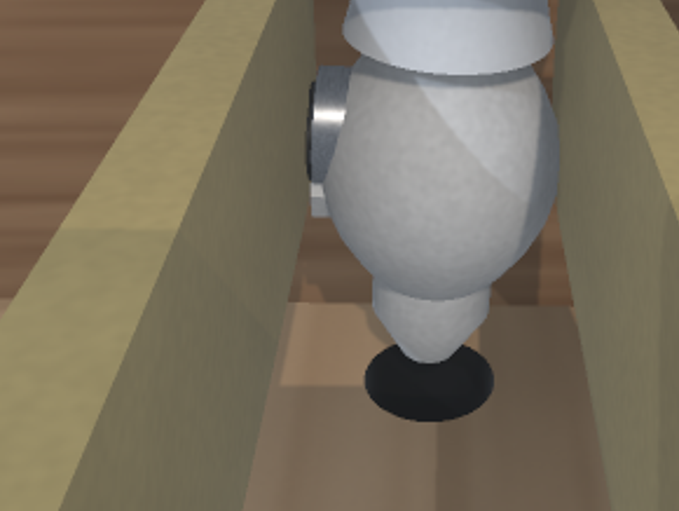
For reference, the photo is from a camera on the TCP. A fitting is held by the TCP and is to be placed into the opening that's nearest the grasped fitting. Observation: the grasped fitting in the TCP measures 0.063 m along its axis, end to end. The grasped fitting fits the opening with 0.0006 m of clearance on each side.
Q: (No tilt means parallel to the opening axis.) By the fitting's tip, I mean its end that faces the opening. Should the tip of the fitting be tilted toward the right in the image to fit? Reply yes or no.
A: yes

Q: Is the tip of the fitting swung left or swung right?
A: It's swung left.

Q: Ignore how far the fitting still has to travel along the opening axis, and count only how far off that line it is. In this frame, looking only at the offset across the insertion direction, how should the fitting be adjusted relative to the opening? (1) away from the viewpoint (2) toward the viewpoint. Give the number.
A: 2

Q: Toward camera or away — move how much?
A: 3 mm toward the camera.
